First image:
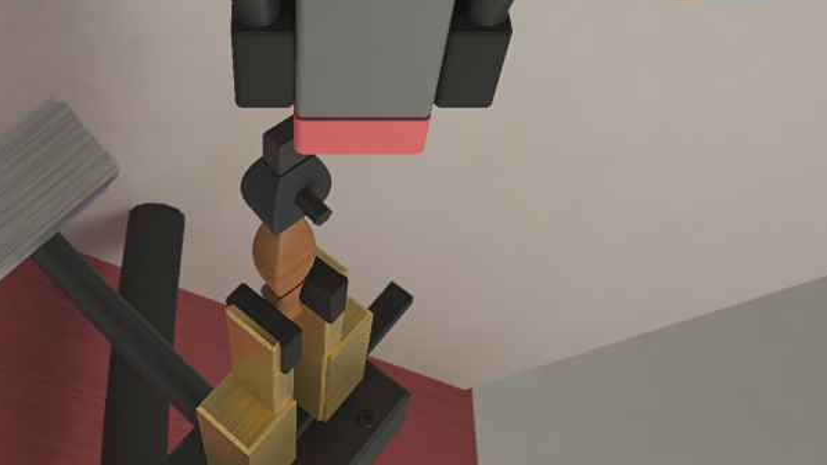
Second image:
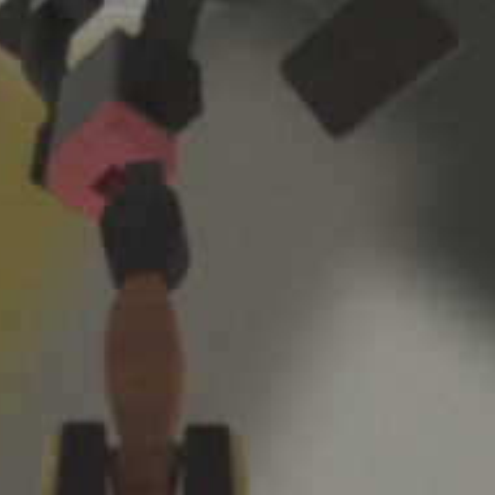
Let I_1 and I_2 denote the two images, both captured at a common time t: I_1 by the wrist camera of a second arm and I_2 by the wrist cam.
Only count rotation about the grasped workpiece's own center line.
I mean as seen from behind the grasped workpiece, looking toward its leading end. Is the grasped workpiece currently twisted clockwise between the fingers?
no
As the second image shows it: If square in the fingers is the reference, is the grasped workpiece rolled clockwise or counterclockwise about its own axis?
counterclockwise
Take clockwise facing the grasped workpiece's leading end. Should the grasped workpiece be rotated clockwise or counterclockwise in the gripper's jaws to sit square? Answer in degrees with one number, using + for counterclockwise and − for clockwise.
11
